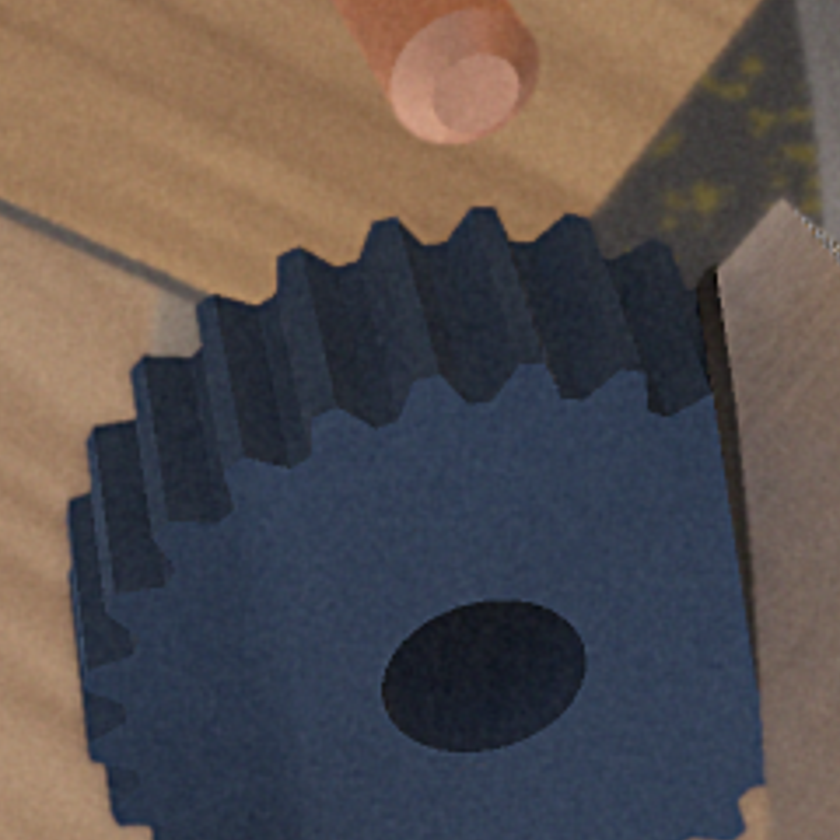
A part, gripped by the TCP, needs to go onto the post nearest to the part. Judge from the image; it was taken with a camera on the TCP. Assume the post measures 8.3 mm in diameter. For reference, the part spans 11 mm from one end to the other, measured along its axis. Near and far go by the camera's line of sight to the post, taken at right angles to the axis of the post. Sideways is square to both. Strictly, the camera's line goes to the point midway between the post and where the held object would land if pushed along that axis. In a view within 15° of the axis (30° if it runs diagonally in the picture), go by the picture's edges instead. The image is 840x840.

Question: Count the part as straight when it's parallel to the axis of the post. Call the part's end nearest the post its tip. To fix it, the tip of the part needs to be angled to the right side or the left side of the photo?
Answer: It needs to be angled to the left side.
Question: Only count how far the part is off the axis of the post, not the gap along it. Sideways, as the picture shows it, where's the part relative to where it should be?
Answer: Too far left
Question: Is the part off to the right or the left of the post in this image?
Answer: The left
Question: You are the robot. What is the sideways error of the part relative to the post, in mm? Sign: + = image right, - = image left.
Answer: -11.2 mm
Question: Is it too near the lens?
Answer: No
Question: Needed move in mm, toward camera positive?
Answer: 1.7 mm
